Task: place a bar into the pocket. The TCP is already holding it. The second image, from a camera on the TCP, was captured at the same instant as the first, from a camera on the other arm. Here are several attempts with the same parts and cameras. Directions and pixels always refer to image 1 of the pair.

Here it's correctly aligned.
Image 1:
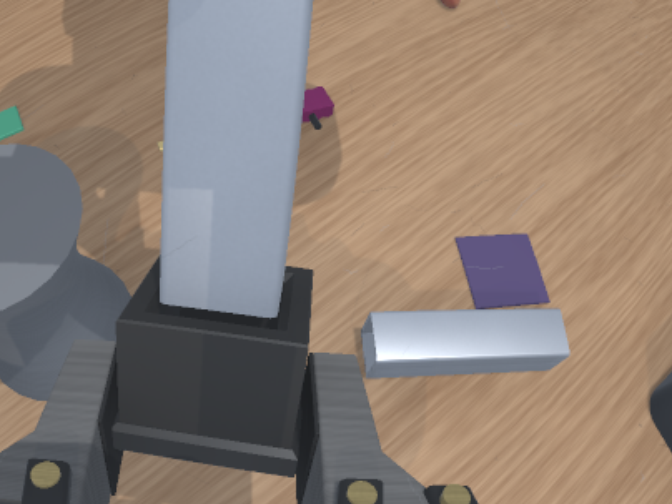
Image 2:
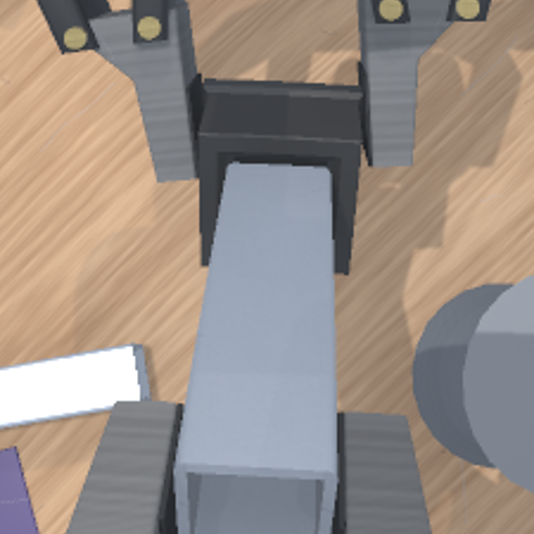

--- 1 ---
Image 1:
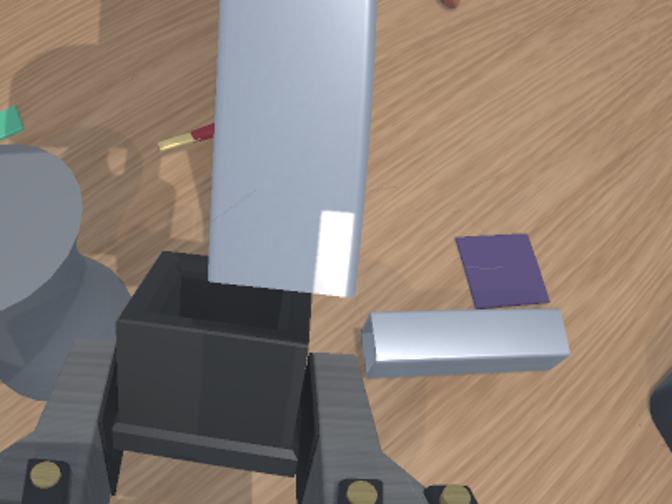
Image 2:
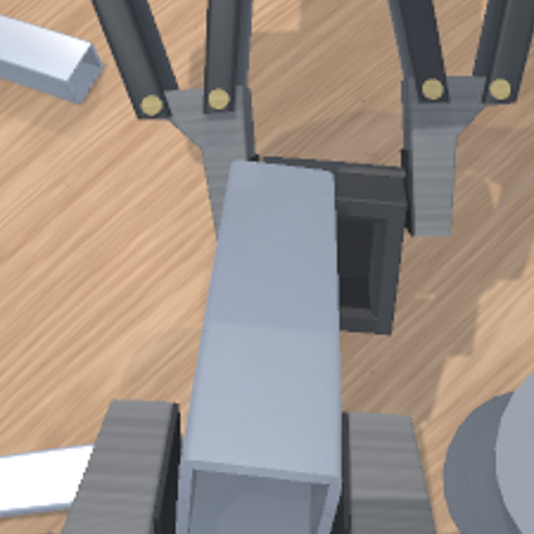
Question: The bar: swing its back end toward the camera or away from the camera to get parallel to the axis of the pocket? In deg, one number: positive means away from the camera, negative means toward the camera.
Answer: -12

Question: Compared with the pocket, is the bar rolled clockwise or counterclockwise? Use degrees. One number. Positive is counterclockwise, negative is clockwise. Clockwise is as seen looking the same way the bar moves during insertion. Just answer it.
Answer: -5
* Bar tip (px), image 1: (288, 275)
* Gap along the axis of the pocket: 11.5 mm

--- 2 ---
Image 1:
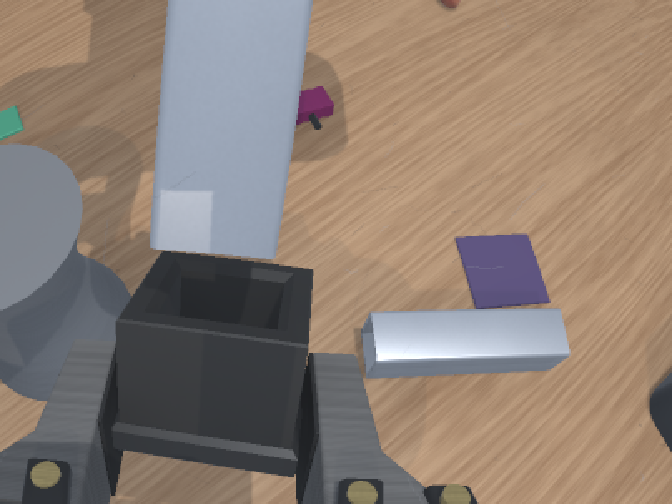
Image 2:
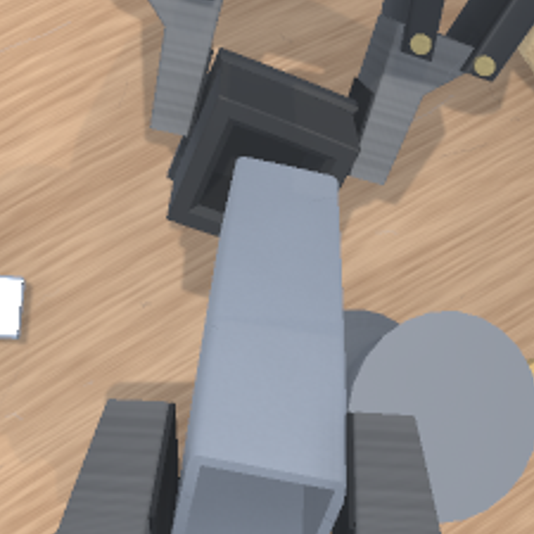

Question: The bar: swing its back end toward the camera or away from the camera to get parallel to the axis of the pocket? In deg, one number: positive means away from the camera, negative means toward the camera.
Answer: -1

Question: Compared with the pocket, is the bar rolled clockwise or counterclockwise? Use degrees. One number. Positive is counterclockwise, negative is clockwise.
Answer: 11
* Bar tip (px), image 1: (211, 232)
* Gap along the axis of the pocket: 11.3 mm

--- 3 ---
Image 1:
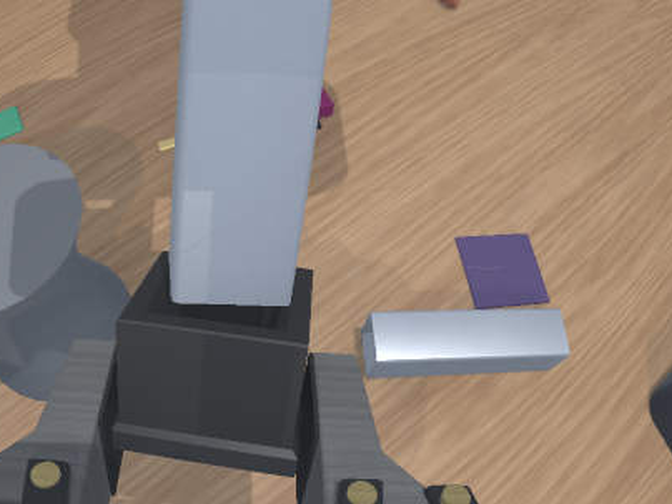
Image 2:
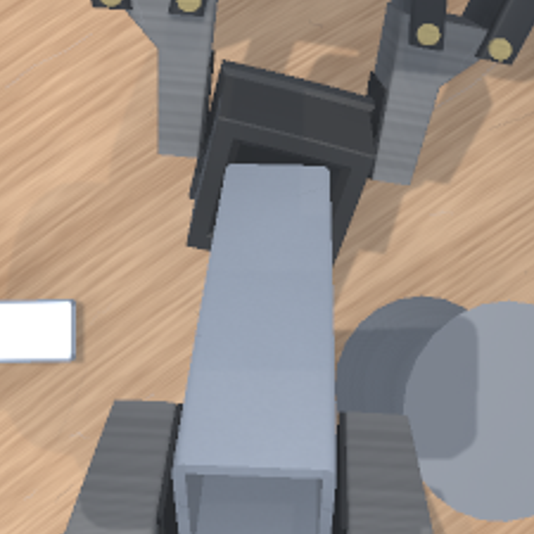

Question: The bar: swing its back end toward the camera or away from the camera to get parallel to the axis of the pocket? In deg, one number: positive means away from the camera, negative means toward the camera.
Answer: 2

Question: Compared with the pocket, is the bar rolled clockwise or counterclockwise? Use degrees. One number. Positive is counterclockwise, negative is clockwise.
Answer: 15
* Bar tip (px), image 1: (226, 277)
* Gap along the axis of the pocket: 2.6 mm

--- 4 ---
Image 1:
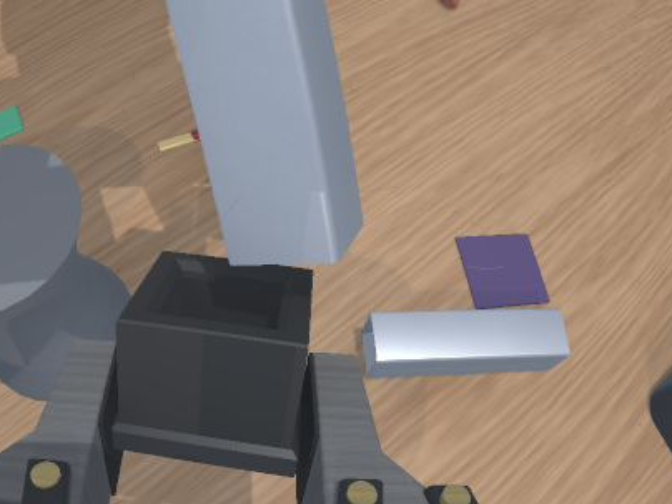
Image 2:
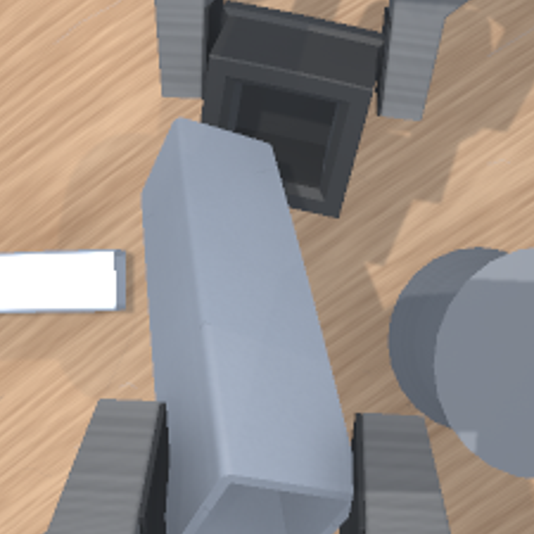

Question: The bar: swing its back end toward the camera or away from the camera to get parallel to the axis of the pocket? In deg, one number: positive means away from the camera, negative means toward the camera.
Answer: -1

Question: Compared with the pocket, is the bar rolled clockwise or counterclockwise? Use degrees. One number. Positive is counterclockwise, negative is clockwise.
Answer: -16
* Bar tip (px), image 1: (299, 242)
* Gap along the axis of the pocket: 9.2 mm

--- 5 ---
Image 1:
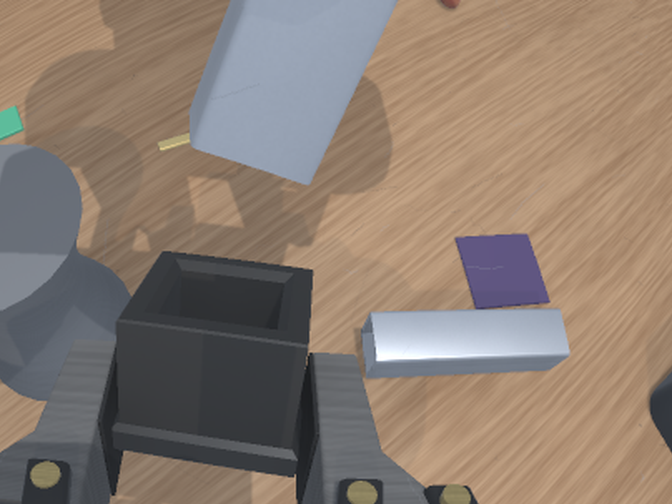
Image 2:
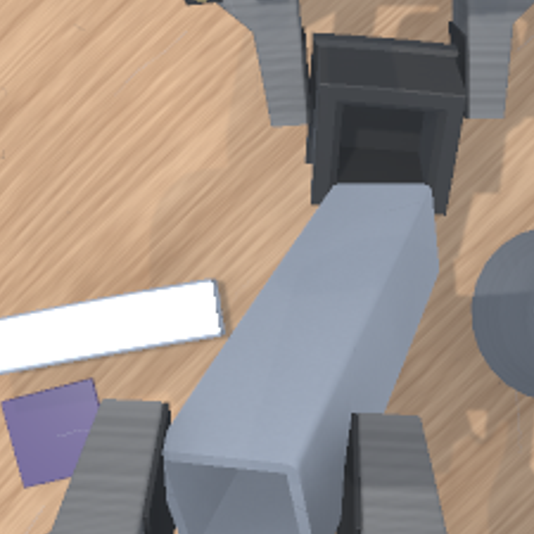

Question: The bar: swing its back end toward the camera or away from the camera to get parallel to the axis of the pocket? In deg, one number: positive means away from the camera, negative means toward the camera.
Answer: 7

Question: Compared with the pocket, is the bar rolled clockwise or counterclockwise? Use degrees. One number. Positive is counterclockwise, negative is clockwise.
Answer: 14
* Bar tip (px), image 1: (246, 144)
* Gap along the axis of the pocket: 26.3 mm
